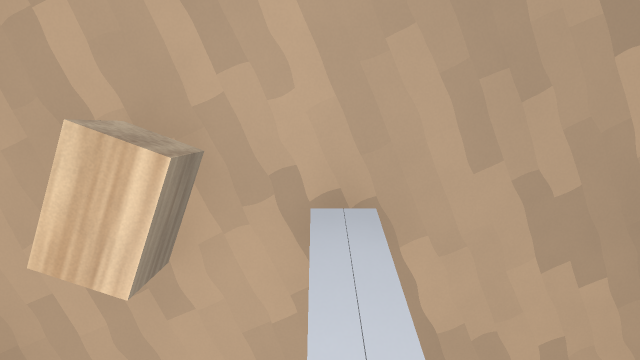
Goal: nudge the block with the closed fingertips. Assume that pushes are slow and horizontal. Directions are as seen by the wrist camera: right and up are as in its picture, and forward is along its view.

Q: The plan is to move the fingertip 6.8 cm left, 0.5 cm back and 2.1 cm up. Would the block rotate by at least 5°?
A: Yes.

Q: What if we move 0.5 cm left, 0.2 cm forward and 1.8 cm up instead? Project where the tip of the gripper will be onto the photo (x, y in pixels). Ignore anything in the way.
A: (326, 178)

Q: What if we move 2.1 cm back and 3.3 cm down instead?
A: (347, 355)
